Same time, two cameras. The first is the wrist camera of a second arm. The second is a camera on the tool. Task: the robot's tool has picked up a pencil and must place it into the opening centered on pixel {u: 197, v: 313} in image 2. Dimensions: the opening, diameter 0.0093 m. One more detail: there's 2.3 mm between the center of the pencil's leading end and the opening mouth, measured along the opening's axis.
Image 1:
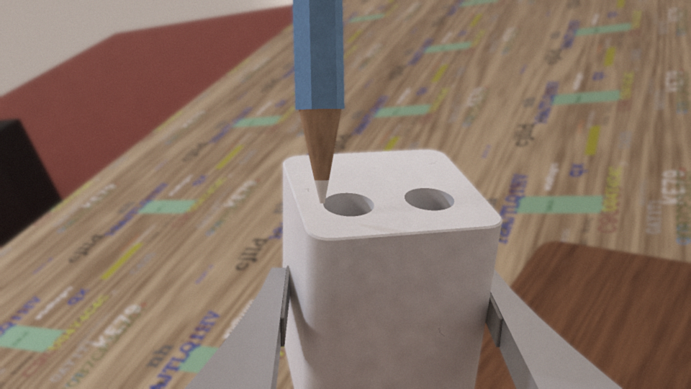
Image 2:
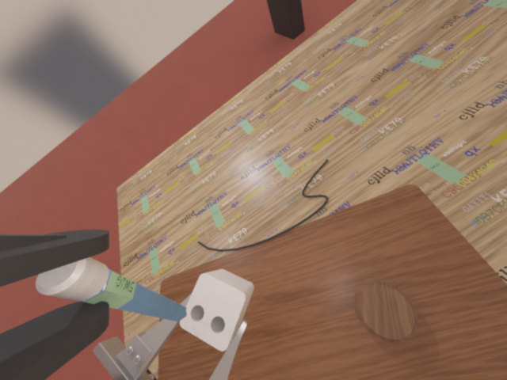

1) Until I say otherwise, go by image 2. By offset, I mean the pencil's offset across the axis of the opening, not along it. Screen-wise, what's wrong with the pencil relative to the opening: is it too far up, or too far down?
It's too far down on the screen.
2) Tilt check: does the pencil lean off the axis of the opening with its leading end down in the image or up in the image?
Down
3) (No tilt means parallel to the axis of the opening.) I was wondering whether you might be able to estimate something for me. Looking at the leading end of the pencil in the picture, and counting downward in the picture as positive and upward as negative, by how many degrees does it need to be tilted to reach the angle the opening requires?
-19°
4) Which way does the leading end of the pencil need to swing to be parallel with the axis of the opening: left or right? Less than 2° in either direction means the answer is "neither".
Right
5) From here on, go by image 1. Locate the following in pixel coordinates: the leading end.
(322, 203)
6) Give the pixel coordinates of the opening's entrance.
(348, 204)
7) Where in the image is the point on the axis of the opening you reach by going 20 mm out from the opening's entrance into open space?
(354, 98)
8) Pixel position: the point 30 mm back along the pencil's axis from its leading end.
(318, 26)
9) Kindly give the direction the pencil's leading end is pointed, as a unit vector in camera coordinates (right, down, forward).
[0.02, 0.99, 0.10]
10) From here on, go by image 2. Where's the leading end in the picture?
(186, 315)
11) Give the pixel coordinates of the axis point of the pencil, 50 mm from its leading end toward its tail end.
(158, 305)
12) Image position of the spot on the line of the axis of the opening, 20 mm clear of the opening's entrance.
(182, 323)
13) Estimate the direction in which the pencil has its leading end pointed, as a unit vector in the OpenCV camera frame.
[-0.04, 0.62, 0.78]
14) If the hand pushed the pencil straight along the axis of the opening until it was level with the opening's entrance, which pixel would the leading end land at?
(188, 314)
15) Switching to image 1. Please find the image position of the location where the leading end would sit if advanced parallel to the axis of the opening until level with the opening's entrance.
(321, 214)
